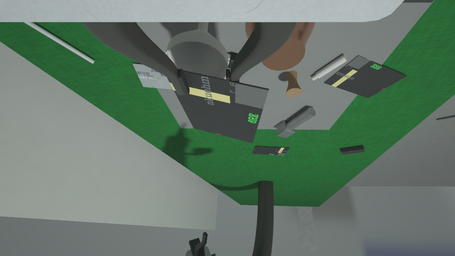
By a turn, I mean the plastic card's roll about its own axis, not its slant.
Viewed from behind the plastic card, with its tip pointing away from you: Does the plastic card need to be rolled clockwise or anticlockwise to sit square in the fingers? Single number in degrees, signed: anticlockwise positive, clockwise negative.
15
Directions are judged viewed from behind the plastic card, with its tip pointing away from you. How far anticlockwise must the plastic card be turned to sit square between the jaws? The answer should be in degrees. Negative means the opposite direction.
15
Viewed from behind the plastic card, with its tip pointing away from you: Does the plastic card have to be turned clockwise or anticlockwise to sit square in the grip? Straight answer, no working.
anticlockwise
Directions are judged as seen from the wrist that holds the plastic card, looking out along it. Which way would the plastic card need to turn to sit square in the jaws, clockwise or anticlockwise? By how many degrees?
anticlockwise, 15°
